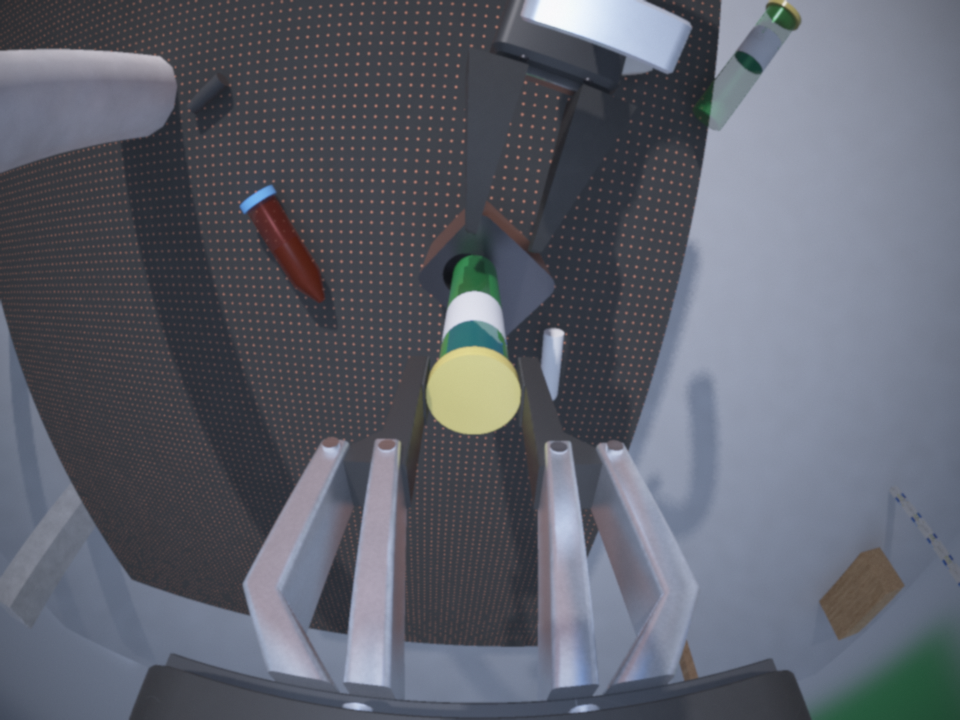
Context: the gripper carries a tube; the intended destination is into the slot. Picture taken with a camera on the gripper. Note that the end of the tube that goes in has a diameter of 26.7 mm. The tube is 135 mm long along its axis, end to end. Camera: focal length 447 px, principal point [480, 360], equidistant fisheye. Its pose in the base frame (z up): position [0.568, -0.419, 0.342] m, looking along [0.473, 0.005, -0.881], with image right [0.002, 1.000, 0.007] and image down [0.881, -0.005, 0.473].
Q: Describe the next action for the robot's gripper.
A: Shift the tube 6.0 mm left and 0.9 mm away from the camera. Then push it straight in.
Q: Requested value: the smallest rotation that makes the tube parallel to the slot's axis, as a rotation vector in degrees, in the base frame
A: [0, 0, 0]
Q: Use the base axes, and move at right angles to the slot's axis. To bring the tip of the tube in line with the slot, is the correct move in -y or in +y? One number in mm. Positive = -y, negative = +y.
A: +6.1
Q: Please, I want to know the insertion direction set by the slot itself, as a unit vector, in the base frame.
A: [0.00, 0.00, -1.00]
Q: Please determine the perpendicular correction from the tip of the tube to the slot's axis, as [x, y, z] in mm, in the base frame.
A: [0.6, -6.1, 0.0]
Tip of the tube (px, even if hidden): [475, 275]
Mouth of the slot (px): [465, 275]
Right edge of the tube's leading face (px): [494, 276]
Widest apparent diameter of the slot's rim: 45 px
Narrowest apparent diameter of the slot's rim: 43 px
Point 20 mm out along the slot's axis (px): [464, 285]
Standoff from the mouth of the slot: 3.4 mm
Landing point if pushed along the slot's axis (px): [475, 274]
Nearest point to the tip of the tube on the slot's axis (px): [465, 276]
